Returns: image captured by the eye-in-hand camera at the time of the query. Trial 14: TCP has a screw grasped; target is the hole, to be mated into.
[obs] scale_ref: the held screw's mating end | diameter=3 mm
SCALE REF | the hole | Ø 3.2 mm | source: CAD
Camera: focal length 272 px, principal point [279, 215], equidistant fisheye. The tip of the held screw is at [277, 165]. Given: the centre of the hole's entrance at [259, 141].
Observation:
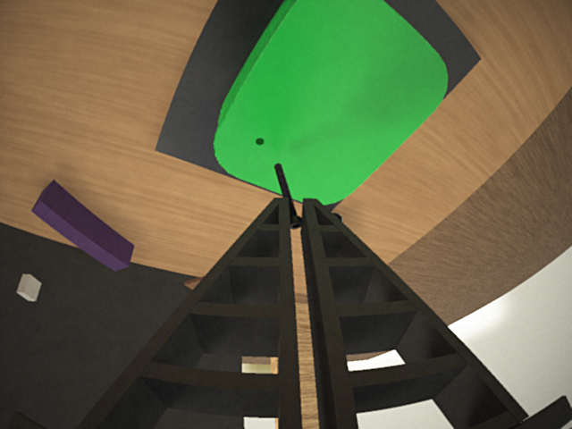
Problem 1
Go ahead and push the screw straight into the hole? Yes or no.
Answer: No. Tilt the screw's rear end 8 deg to the left and 7 deg nearer to the camera, pivoting on its tip. Shift the screw 6 mm to the left and 8 mm nearer to the camera. Then slide it straight in.
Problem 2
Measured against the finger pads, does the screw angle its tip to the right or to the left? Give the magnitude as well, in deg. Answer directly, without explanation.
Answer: Left, 13 deg
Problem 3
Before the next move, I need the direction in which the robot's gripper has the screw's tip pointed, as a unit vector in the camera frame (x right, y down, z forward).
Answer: [-0.22, -0.82, 0.53]
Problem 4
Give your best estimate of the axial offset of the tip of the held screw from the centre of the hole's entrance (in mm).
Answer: 5 mm
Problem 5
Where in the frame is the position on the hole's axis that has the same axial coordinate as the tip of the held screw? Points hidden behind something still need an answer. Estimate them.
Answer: [260, 149]
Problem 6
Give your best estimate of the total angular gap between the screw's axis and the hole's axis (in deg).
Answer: 11 deg
